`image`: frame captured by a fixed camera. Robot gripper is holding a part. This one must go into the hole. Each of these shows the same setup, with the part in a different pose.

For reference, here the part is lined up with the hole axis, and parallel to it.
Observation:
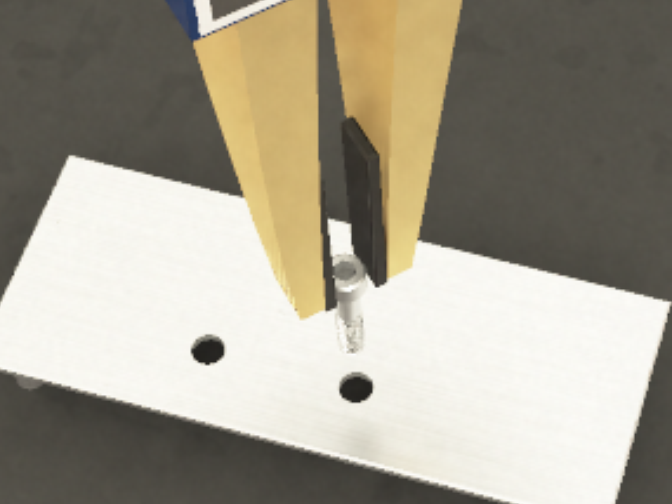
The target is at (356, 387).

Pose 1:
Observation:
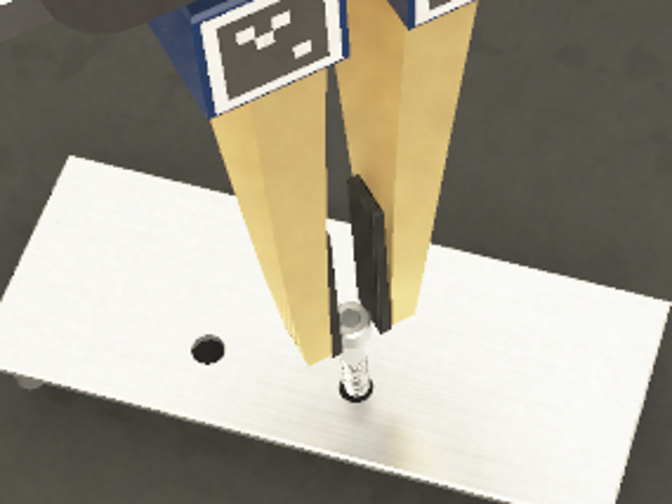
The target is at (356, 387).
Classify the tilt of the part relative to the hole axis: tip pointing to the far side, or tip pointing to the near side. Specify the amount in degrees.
0 degrees
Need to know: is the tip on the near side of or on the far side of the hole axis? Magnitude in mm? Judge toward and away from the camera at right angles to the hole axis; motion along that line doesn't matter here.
0.2 mm to the far side
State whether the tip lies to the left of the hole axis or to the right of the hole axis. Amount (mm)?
0.1 mm right
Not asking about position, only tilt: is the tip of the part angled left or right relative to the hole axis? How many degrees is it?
0 degrees
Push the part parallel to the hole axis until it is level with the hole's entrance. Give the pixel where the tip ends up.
(356, 386)

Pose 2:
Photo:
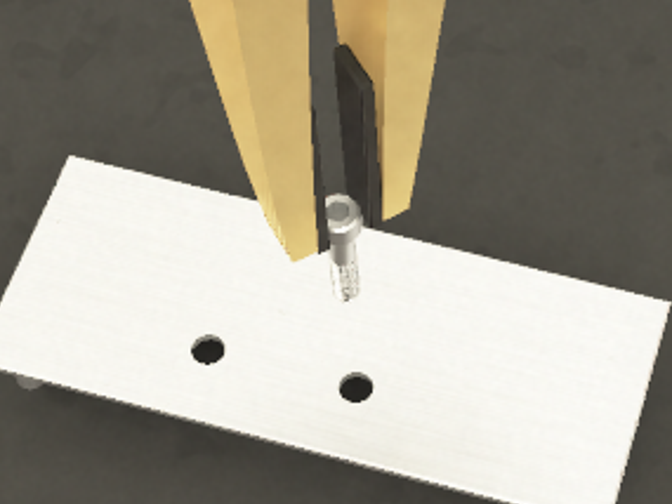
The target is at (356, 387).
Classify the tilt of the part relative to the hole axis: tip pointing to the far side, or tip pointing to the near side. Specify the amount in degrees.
0 degrees
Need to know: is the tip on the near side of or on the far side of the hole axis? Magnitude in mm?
0.0 mm
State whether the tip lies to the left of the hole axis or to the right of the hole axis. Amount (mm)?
0.0 mm
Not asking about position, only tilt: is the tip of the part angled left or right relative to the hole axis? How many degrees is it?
0 degrees
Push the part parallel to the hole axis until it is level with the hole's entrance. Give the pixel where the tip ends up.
(356, 387)

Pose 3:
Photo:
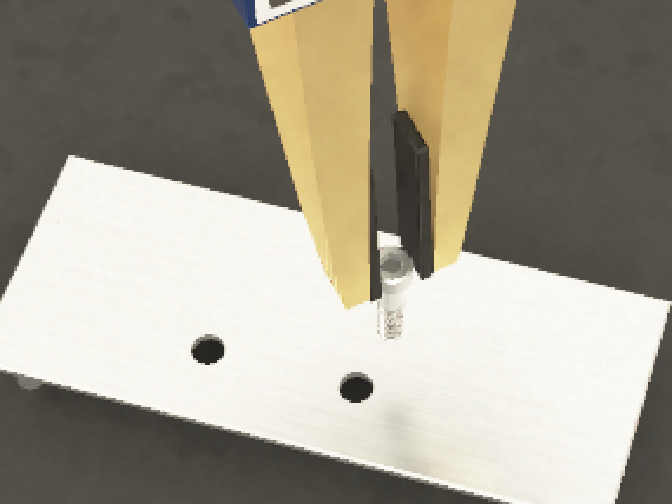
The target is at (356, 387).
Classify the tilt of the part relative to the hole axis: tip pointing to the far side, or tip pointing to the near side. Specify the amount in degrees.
3 degrees to the far side
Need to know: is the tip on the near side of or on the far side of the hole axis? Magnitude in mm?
2.7 mm to the far side
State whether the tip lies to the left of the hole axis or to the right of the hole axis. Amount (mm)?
5.8 mm right
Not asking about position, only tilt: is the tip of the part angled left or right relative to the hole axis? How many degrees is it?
2 degrees left
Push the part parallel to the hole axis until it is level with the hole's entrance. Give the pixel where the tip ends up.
(392, 368)

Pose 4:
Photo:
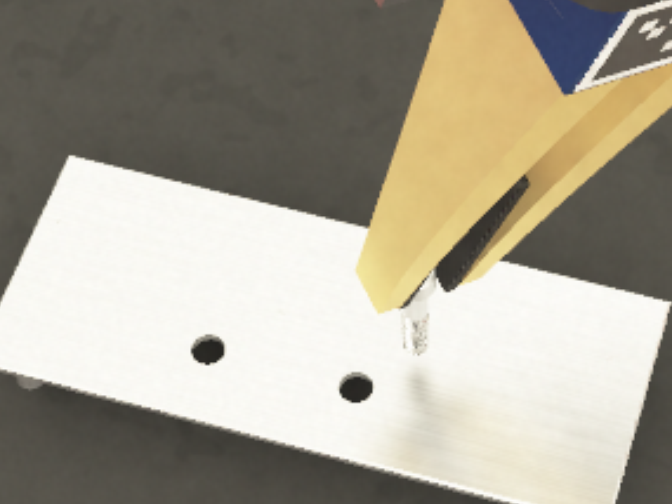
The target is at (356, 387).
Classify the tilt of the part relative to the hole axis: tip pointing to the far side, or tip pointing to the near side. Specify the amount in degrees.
2 degrees to the near side
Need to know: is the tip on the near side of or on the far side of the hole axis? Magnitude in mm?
4.0 mm to the far side
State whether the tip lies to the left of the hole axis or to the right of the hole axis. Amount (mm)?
9.6 mm right
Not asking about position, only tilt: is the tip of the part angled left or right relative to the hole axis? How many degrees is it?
1 degree left
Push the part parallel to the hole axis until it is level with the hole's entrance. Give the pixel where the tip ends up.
(416, 360)

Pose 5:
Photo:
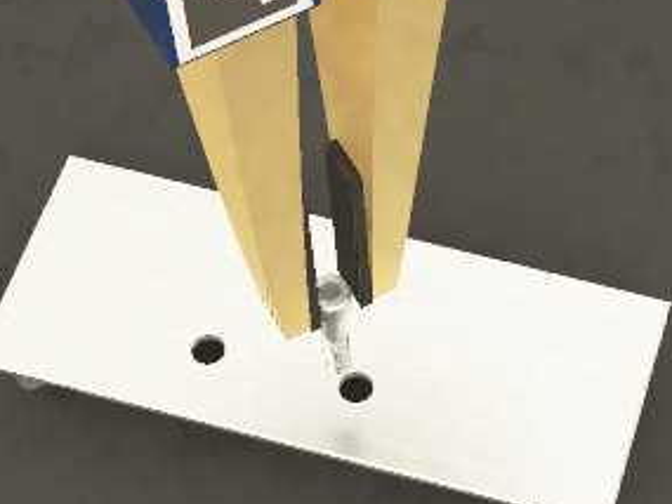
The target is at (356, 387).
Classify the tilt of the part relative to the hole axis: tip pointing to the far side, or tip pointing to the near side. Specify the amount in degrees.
1 degree to the near side
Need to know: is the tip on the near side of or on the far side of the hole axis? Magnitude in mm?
1.8 mm to the near side
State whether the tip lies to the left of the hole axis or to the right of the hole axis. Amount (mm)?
2.3 mm left
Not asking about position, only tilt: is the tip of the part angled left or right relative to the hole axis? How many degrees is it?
0 degrees
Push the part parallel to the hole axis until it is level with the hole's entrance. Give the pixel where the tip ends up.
(342, 398)

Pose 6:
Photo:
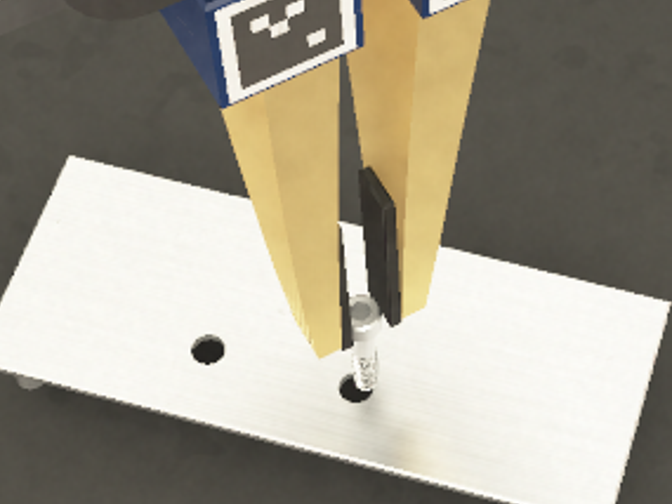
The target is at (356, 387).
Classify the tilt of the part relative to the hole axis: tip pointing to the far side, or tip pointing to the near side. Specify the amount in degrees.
0 degrees
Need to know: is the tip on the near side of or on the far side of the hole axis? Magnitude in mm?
0.2 mm to the far side
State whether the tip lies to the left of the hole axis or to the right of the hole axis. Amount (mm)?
1.7 mm right
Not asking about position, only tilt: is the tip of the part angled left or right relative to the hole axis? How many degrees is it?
0 degrees
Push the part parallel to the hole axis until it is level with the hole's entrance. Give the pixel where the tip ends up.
(367, 385)

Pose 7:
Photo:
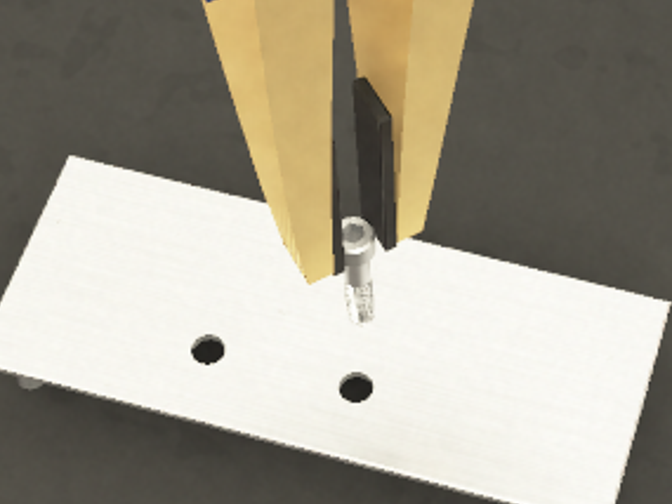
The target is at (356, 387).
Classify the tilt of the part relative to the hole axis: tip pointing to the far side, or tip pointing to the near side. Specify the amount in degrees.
2 degrees to the near side
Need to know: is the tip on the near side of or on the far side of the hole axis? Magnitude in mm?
0.4 mm to the near side
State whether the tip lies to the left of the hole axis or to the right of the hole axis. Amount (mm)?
1.8 mm right
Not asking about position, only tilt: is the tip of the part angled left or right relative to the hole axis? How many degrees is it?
1 degree right
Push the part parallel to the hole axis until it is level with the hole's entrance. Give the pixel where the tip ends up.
(368, 388)
